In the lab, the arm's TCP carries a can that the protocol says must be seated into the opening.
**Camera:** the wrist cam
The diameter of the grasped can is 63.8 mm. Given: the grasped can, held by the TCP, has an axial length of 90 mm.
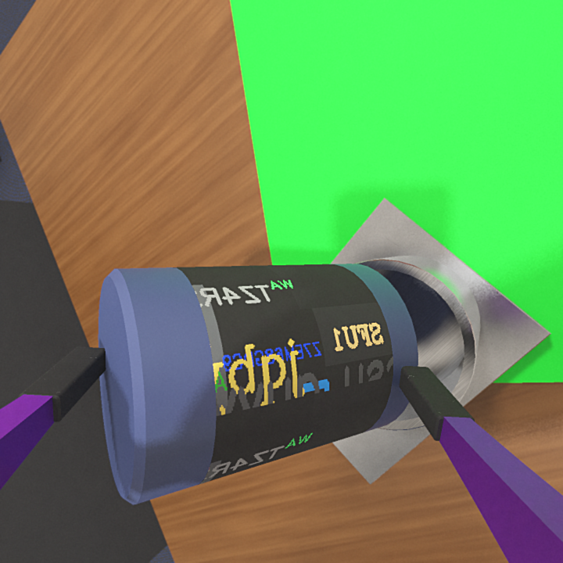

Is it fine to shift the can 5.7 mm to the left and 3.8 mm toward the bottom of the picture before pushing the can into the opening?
No. That move goes the wrong way. Tilt the can's tail end 31° to the right, pivoting on its leading end. Shift the can 5.7 mm to the right and 3.8 mm toward the bottom of the picture. Then slide it straight in.
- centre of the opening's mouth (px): x=380, y=345
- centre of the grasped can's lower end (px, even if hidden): x=356, y=343
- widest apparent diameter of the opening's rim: 160 px
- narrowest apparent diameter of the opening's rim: 145 px
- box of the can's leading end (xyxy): [313, 269, 416, 421]
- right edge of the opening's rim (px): x=464, y=355
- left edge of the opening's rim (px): x=310, y=337
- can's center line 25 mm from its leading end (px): x=304, y=351
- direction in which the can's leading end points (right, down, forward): [0.85, -0.04, 0.52]
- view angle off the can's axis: 49°
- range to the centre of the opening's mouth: 17.7 cm
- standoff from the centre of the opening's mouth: 15.6 mm
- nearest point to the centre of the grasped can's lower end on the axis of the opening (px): x=370, y=354
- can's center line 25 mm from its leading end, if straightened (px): x=335, y=359
